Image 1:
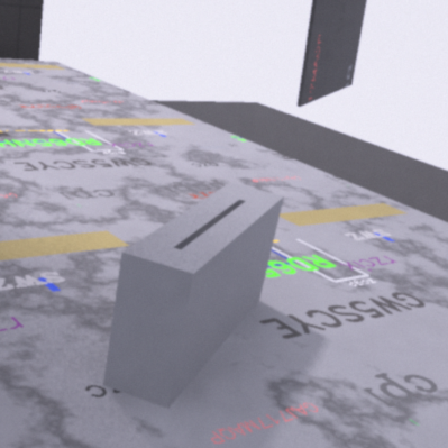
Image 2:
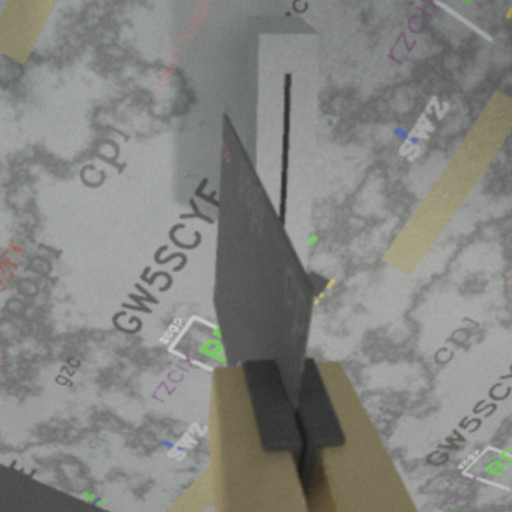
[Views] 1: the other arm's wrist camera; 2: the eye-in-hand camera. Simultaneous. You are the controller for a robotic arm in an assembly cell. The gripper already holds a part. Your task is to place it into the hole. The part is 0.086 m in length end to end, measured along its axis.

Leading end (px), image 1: [327, 94]
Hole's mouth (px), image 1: [213, 221]
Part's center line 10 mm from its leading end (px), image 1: [334, 51]
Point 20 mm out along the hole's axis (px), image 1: [227, 150]
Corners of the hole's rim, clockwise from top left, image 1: [173, 247], [239, 199], [245, 201], [181, 249]
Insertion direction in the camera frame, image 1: [-0.15, 0.88, 0.46]
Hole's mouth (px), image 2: [285, 159]
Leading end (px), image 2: [220, 212]
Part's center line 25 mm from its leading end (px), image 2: [234, 257]
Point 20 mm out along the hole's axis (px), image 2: [294, 182]
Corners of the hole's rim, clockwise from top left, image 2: [284, 74], [291, 74], [284, 237], [277, 237]
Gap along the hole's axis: 39.2 mm
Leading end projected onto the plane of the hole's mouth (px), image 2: [214, 160]
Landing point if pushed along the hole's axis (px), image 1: [290, 243]

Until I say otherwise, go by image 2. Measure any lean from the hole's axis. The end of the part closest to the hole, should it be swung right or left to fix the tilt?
It should be swung right.

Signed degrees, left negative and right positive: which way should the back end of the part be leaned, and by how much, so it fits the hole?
-5°

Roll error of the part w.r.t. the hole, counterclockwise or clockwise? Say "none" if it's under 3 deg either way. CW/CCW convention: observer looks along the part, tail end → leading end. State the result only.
none

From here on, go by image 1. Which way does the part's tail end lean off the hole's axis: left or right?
Left

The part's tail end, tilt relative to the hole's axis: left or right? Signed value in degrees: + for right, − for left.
-5
